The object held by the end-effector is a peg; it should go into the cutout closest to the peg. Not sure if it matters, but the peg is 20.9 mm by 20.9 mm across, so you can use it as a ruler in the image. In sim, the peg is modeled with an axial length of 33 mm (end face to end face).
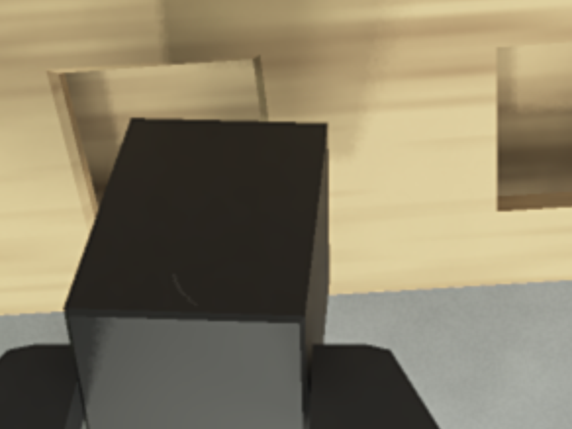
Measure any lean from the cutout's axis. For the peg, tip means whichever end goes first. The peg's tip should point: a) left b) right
a

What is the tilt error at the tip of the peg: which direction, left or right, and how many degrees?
Right, 2.7°

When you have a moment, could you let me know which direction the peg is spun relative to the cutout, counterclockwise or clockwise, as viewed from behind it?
Clockwise

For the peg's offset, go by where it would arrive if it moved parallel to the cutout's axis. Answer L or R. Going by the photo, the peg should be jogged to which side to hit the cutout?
L

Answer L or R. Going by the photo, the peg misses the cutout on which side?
R

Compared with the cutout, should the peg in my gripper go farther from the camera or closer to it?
It should go farther from the camera.
